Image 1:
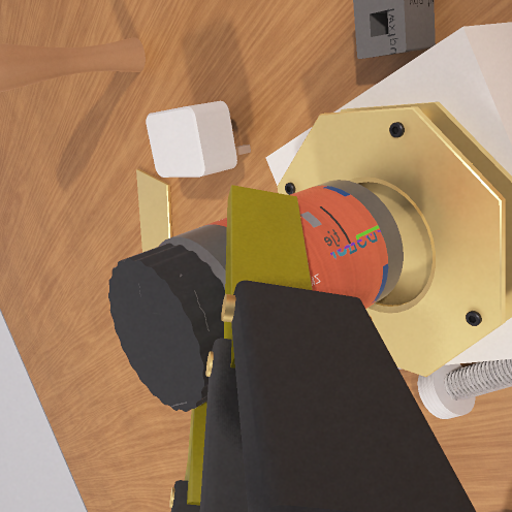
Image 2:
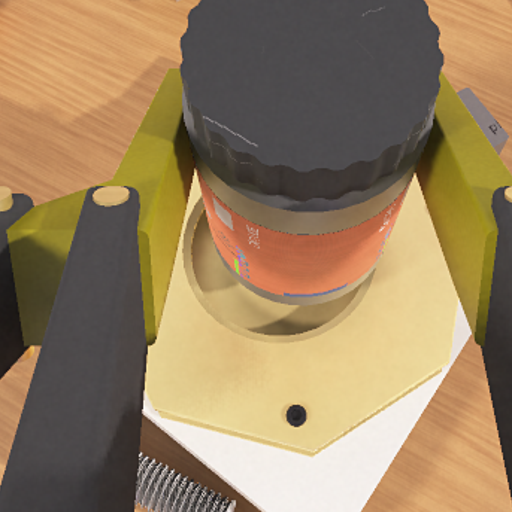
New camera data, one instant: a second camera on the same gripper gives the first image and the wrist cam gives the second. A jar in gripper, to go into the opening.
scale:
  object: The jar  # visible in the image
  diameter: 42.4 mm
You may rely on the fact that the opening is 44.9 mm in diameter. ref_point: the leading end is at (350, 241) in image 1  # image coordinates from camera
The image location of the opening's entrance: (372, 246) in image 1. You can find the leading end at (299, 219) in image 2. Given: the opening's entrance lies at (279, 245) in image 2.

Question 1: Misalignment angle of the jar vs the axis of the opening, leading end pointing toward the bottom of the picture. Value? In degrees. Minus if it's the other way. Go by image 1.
-2
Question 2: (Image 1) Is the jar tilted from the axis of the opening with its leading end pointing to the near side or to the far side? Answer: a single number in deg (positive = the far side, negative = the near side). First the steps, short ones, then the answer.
Leading end at (350, 241)
50 mm back along its center line: (239, 294)
If it were straight, that would be at (234, 291)
The difference has a component of 2.6 px to the near side
At about 2.0 px/mm, that's 2.6 / 2.0 = 1.3 mm
Its tail end leans asin(1.3 / 50) = 1° that way, so its leading end points to the far side
So: 1
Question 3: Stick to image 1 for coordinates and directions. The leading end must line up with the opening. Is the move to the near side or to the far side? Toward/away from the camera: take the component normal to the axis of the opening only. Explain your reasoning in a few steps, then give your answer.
Image 1: leading end at (350, 241), opening at (372, 246)
Image 2: leading end at (299, 219), opening at (279, 245)
Let g be the gap along the axis, d the offset away from image 1's camera, and s the offset downward in image 1
s ≈ -4.6 mm
In image 1 it looks 5.6 mm out along the axis: 0.67 g + 0.74 d + 0.01 s = 5.6
In image 2 it looks 4.8 mm across the axis (right is positive): -0.83 d - 0.56 s = 4.8
Solving: g = 11.4 mm, d = -2.7 mm
So: Far side
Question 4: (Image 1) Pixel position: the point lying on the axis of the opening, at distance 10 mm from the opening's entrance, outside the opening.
(354, 255)
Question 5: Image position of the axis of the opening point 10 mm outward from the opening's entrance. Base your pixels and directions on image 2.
(279, 231)
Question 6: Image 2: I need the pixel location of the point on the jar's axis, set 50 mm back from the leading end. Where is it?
(305, 130)
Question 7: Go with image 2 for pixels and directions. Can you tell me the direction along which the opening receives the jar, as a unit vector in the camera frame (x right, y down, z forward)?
[0.00, 0.47, 0.88]
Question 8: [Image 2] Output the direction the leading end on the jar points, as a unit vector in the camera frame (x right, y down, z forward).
[0.00, 0.44, 0.90]
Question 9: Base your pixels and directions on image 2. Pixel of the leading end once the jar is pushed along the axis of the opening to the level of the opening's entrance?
(298, 236)
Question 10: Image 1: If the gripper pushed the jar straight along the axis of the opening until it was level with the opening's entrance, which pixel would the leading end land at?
(372, 232)
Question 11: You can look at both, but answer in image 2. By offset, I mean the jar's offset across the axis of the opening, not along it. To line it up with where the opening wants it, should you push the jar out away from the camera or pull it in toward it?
Pull in
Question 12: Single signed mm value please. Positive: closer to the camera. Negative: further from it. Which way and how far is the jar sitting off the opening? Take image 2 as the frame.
-2.4
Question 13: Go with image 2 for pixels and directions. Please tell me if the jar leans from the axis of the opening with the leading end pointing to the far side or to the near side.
Far side
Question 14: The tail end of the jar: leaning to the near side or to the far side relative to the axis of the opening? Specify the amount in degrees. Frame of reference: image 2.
Near side, 2 deg
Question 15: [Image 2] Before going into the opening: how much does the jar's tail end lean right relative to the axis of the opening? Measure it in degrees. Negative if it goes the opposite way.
0
